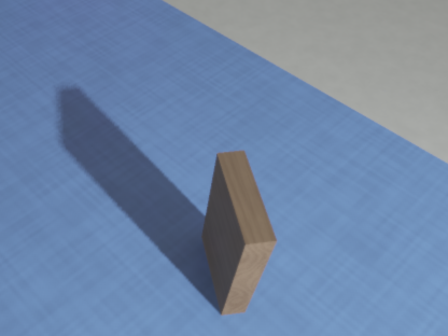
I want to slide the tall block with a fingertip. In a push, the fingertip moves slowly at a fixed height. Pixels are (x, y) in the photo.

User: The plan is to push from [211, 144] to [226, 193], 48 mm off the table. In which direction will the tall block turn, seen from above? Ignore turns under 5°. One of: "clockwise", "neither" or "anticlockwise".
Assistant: neither
